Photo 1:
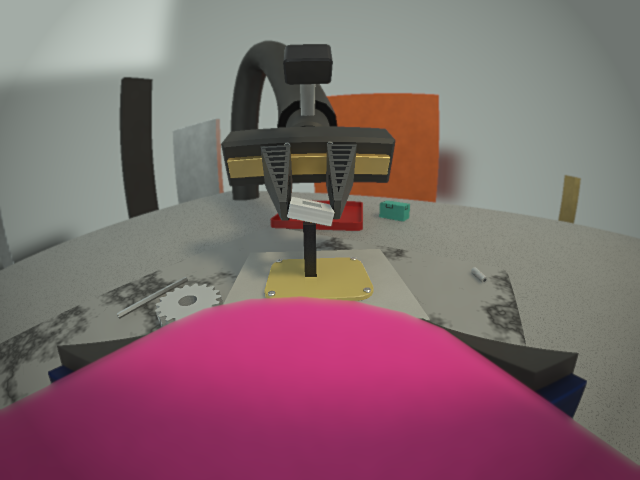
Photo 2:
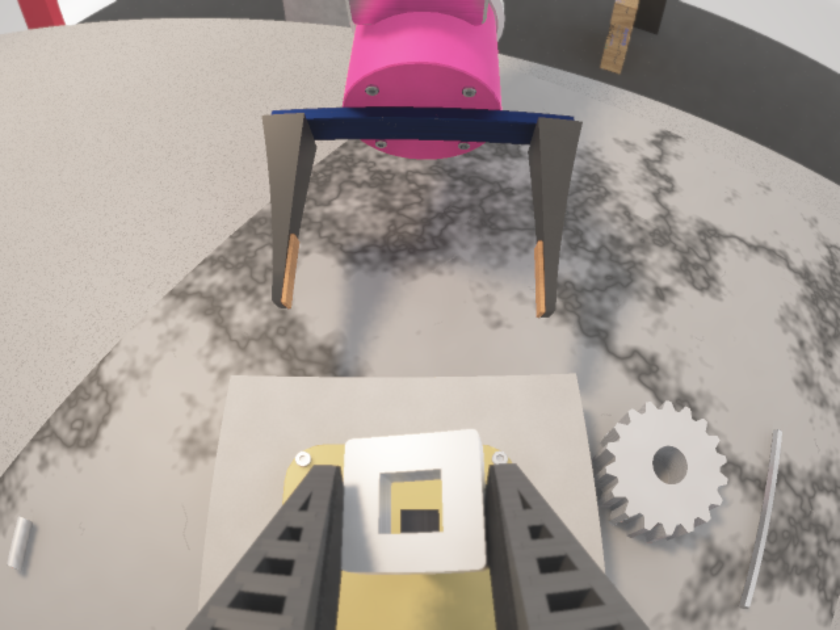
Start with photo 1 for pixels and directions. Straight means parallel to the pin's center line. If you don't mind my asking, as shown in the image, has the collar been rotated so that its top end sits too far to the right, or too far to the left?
Its top end sits 13.4° too far to the right.
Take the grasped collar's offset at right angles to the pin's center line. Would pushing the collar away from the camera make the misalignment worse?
No
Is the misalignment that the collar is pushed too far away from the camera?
No
